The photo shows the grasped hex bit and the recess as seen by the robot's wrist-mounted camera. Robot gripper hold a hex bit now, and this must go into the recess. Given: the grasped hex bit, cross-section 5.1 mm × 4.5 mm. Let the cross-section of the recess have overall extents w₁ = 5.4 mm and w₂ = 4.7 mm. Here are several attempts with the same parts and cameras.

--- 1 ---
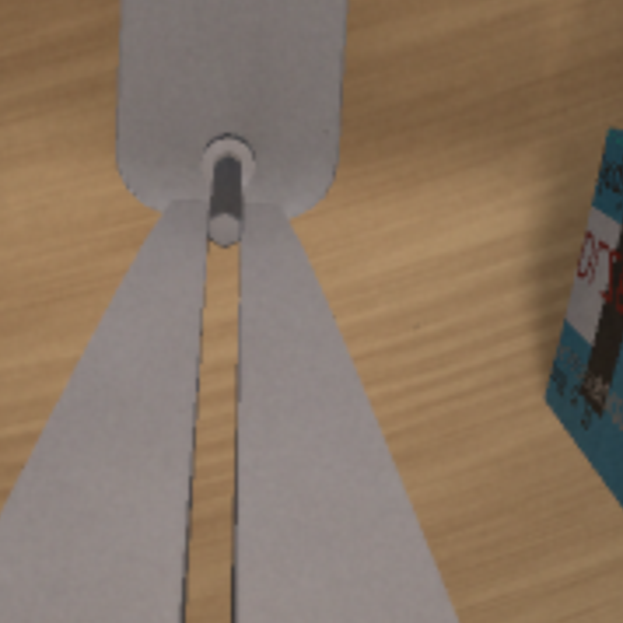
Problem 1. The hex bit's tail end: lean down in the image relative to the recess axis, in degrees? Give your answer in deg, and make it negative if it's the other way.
0
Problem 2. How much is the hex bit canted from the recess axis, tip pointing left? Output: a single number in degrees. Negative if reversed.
0

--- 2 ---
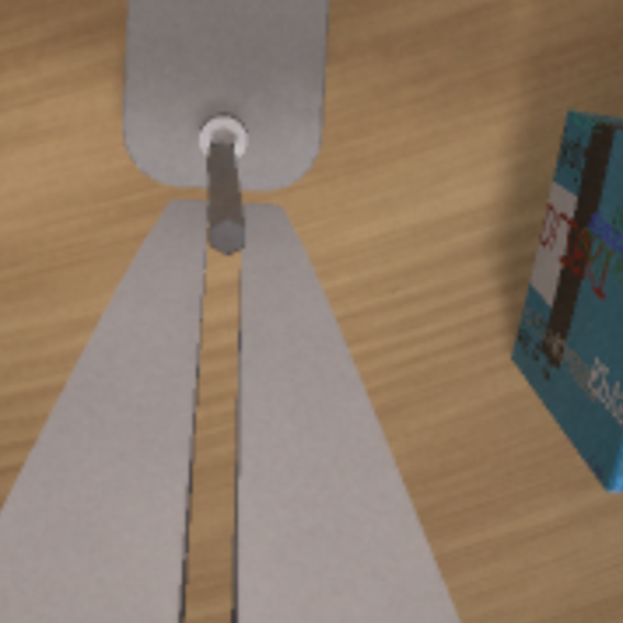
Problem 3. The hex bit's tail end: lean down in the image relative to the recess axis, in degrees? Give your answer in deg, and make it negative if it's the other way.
5
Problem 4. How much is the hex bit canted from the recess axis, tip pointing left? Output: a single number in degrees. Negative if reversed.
2

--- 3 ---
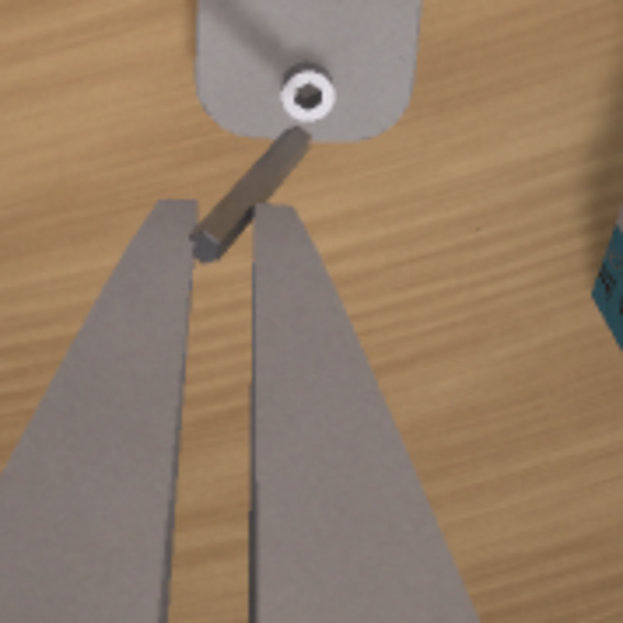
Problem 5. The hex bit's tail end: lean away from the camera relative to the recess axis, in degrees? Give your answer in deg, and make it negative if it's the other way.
-4
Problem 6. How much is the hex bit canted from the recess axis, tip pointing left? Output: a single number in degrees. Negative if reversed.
-19

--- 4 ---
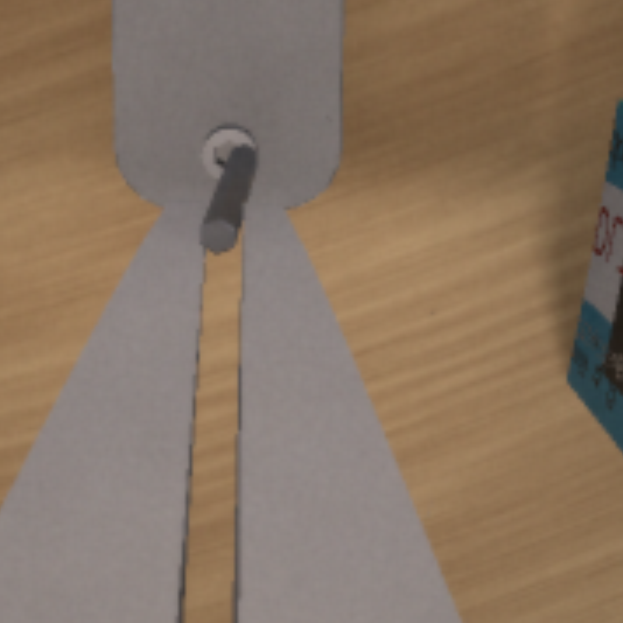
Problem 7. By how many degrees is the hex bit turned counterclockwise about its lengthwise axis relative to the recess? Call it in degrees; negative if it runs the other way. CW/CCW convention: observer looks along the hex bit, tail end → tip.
-3
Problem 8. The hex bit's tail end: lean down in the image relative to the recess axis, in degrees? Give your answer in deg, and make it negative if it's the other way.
4
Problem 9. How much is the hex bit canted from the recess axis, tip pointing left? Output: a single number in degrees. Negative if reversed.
-5

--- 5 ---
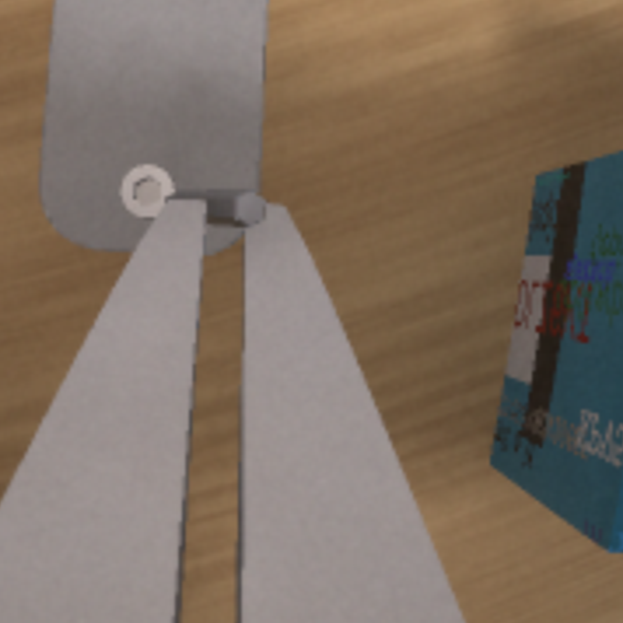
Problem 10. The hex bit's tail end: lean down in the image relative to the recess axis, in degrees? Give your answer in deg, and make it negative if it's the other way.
2
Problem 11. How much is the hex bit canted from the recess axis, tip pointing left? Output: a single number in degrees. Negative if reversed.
16

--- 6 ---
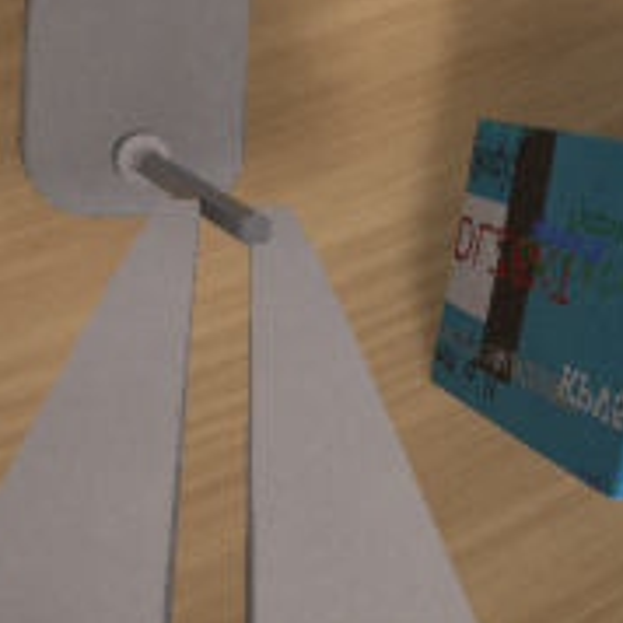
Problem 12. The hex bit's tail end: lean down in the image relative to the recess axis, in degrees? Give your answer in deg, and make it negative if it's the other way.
4
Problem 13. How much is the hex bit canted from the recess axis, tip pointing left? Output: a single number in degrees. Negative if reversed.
7

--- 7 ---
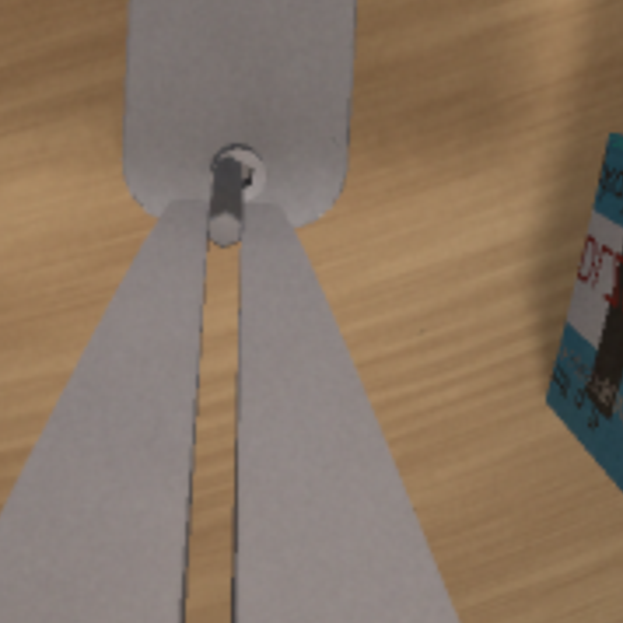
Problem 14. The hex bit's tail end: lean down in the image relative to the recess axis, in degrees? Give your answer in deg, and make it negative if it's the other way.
-1
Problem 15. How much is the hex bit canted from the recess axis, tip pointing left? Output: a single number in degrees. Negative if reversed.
-3

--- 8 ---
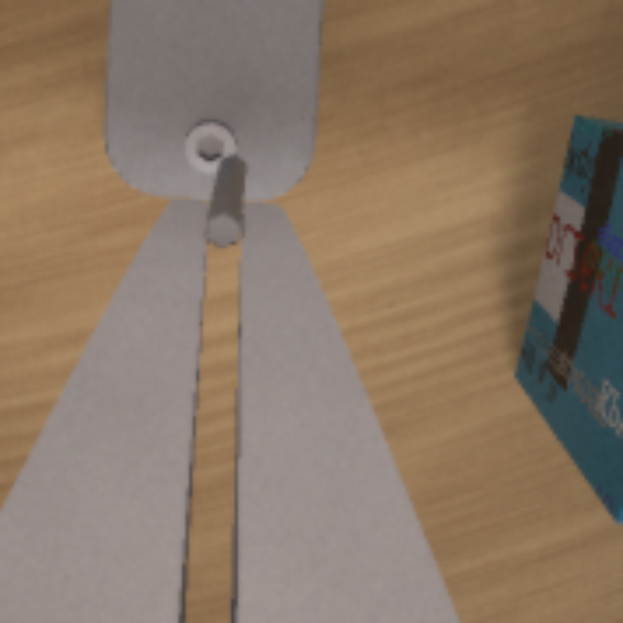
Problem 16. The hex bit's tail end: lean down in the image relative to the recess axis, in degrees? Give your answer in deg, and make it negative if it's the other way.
0
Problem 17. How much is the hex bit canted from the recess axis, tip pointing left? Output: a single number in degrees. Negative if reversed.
-1
